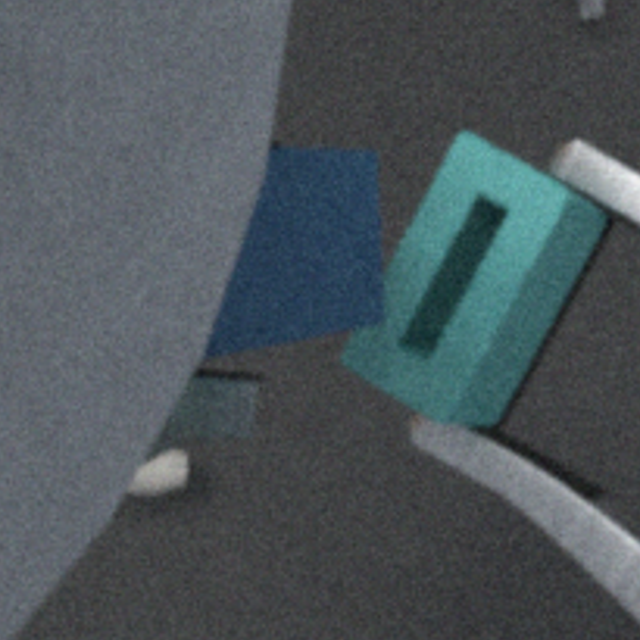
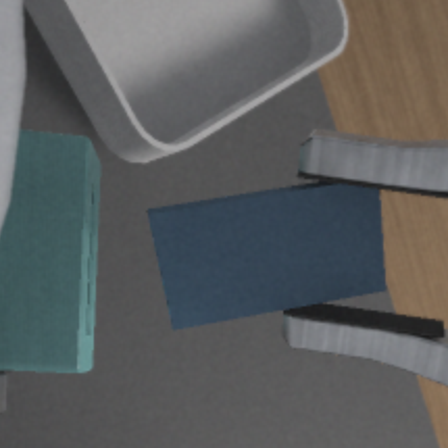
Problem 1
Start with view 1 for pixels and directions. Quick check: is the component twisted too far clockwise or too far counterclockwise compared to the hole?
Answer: counterclockwise

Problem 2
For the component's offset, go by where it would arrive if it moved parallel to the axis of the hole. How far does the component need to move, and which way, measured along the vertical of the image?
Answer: 1.5 mm toward the bottom

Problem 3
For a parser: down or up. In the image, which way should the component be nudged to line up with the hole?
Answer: down

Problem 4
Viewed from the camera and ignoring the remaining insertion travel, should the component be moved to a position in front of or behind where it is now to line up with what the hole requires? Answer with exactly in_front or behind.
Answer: in_front

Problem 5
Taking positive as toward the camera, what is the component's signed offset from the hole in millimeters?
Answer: -7.2 mm

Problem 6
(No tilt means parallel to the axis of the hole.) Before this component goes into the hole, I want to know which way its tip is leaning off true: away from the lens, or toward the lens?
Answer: Toward the lens

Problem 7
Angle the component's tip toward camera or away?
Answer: away

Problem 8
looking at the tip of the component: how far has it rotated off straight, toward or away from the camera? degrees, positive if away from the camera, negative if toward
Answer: -2.1°

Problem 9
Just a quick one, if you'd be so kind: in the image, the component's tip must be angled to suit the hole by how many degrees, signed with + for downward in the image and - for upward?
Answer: +14.1°

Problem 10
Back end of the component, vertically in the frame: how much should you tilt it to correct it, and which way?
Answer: 14.1°, up

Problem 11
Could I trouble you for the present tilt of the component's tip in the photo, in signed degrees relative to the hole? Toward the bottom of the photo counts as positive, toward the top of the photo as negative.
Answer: -14.1°
